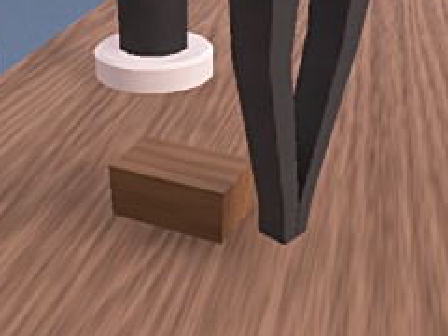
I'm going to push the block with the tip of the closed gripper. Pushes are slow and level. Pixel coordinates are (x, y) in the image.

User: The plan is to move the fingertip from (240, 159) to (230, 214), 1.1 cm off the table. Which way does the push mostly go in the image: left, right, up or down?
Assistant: down

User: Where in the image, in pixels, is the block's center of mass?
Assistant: (182, 187)

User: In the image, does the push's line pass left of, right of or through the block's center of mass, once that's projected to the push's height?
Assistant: Right of it

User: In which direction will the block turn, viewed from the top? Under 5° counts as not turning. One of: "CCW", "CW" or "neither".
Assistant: CW
